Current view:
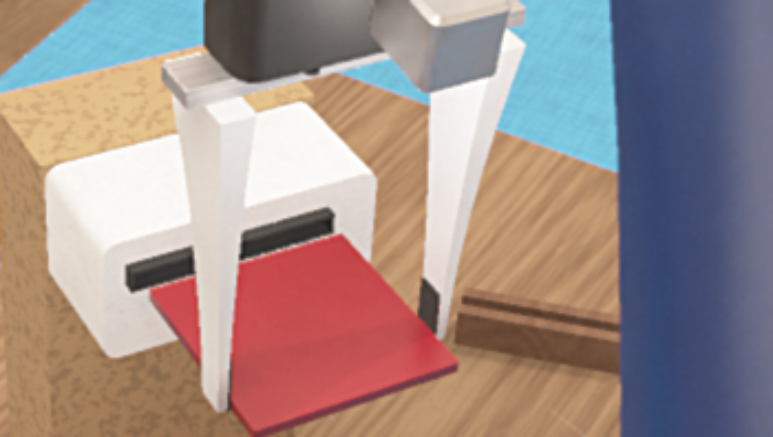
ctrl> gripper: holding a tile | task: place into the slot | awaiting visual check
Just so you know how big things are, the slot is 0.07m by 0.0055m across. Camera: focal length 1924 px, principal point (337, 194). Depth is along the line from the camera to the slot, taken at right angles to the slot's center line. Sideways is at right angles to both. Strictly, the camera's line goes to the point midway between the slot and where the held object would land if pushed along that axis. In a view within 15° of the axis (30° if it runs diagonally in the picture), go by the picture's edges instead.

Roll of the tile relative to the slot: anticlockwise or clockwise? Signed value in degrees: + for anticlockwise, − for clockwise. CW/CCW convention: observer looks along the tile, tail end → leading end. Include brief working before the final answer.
Across its leading end, its midline runs from (148, 294) to (341, 237)
Matched to the slot, that would run from (148, 294) to (341, 237)
So it's rolled about 0°
Answer: 0
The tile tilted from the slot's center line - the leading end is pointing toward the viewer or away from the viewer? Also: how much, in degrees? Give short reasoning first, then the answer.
If it were straight, the tile would be seen about 46° from end-on
It's seen about 46° from end-on
Its tail end leans 46 - 46 = 0°
Answer: 0 deg
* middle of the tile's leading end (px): (247, 265)
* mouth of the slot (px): (235, 252)
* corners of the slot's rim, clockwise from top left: (134, 275), (331, 218), (330, 231), (135, 289)
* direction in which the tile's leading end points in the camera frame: [-0.49, -0.53, 0.70]
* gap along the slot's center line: 8.1 mm
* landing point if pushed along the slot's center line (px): (235, 250)
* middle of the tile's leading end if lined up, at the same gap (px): (247, 267)
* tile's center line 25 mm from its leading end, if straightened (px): (284, 310)
